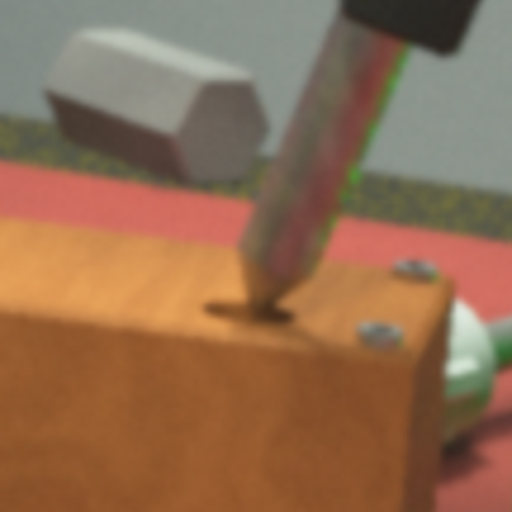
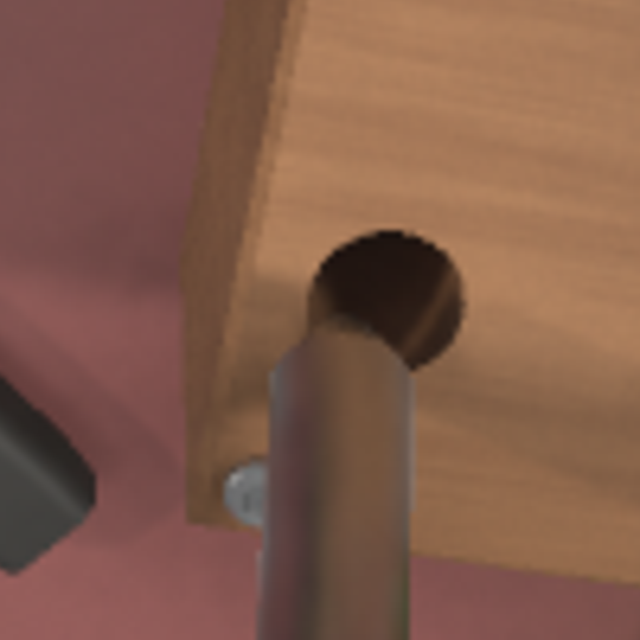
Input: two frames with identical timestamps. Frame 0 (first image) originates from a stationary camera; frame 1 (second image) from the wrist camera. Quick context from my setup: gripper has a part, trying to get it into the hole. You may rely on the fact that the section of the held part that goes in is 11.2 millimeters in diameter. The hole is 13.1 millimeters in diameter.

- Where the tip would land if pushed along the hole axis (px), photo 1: (255, 319)
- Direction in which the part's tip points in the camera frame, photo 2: [0.01, -0.80, 0.59]
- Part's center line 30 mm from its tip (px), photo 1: (341, 105)
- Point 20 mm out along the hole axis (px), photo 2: (409, 426)
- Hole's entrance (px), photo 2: (386, 305)
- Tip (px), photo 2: (344, 326)
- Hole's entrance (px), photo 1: (248, 312)
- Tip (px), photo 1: (257, 304)
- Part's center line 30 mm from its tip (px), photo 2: (333, 614)
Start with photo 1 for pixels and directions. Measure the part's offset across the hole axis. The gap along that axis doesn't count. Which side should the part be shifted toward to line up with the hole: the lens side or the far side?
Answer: the far side
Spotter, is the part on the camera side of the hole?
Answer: Yes
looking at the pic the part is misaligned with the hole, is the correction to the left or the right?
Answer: to the left
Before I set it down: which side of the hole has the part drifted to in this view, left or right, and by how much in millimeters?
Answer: Right, 1.0 millimeters
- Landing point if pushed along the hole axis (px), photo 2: (342, 314)
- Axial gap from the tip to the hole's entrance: 2.1 mm
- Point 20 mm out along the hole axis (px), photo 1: (261, 167)
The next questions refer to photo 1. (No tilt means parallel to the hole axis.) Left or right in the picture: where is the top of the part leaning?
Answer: Right
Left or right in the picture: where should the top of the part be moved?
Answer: Left
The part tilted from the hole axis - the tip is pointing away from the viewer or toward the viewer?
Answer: Away
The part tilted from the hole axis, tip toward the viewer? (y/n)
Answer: No
